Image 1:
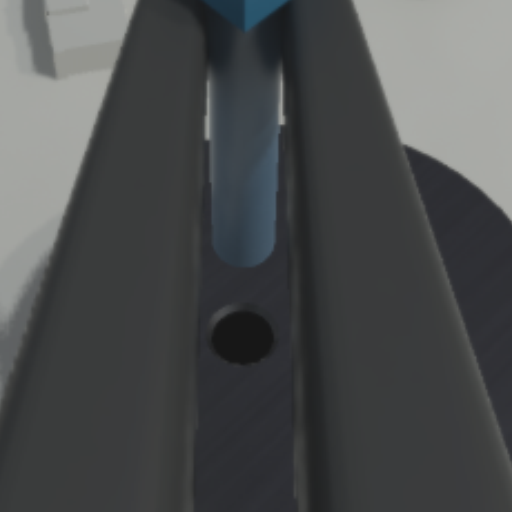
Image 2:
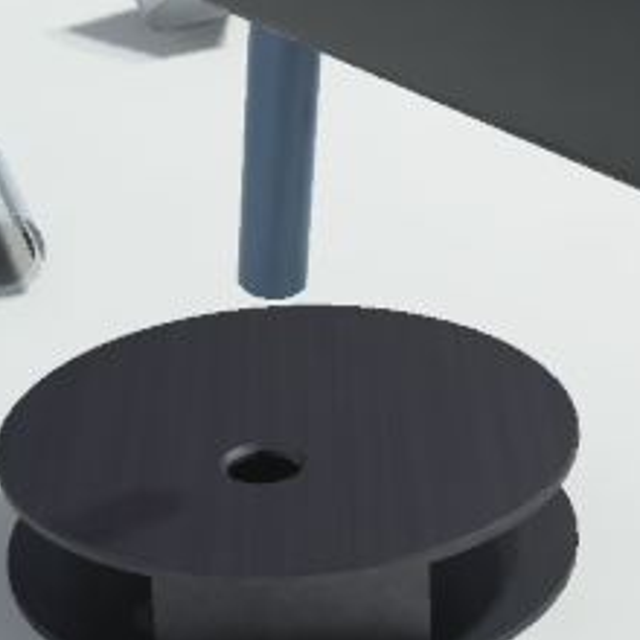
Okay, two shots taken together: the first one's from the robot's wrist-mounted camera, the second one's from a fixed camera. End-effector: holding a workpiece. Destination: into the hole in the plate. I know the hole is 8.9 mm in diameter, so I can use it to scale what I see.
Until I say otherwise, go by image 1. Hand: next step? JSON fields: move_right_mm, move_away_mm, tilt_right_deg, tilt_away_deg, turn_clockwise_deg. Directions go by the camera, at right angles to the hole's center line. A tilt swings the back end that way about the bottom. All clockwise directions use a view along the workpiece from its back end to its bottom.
{"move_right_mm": -0.1, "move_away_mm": 3.0, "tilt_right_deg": 0, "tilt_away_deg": 8, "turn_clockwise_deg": 0}
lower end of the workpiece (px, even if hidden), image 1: (243, 241)
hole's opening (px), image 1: (242, 333)
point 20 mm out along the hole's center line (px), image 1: (242, 243)
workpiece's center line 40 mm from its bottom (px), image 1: (244, 44)
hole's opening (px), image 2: (263, 462)
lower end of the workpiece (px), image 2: (271, 284)
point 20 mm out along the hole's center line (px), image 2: (254, 311)
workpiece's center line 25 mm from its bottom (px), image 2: (282, 84)
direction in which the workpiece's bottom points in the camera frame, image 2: [-0.10, 0.85, 0.51]
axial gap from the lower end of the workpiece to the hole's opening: 24 mm
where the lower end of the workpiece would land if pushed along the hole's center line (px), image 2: (282, 469)
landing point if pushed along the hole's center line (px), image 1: (243, 352)

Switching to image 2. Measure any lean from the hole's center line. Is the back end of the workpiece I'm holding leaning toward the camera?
Yes.

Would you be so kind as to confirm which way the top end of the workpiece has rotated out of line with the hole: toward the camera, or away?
Toward
